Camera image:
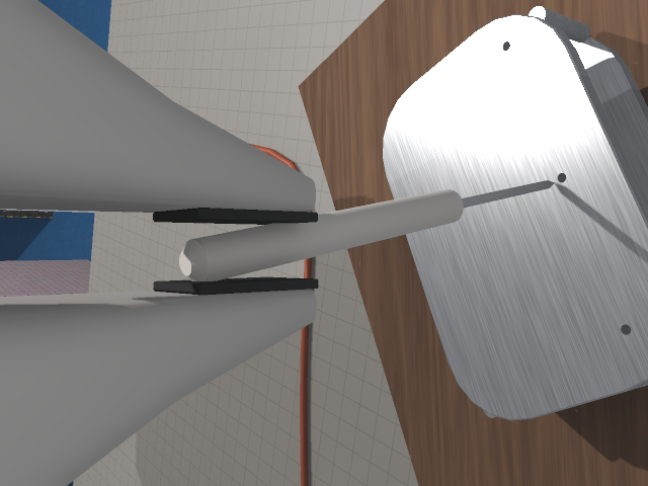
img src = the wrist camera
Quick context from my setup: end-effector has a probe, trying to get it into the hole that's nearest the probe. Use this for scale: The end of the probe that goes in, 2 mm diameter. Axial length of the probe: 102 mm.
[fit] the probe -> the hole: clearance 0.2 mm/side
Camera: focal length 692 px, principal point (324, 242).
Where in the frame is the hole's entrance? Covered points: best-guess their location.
(561, 177)

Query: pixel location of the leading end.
(554, 183)

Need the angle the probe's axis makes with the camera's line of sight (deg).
31

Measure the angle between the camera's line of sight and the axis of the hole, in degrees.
31

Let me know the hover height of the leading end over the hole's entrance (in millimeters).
0.2

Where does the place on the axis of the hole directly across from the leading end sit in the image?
(561, 177)

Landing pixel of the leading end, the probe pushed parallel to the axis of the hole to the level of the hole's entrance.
(554, 183)

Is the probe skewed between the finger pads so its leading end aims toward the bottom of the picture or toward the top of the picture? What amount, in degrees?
10° up

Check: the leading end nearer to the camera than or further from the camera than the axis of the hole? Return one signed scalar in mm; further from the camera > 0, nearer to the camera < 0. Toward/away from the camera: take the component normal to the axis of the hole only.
1.7

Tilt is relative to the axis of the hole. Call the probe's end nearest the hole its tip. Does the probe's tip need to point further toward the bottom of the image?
Yes

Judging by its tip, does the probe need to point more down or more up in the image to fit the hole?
down

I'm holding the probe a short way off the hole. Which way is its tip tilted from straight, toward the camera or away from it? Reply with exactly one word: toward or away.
away
